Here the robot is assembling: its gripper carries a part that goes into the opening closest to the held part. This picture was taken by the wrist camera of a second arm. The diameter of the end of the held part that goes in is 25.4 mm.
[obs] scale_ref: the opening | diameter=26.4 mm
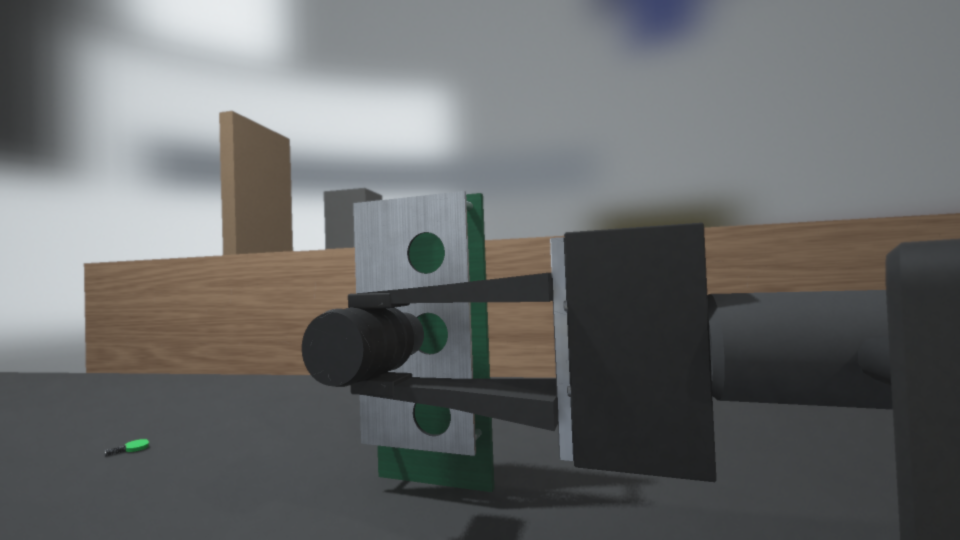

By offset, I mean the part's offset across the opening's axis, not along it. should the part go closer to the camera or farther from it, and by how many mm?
closer to the camera, 4.4 mm
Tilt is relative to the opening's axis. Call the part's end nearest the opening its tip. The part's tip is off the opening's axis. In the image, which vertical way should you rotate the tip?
Up
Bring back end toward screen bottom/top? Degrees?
Toward screen bottom, 2°
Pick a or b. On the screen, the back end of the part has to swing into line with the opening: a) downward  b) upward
a
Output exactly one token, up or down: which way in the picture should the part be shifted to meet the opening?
down
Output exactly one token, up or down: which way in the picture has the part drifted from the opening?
up
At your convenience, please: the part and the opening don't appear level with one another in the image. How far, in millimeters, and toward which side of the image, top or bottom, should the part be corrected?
Toward the bottom, 3.7 mm
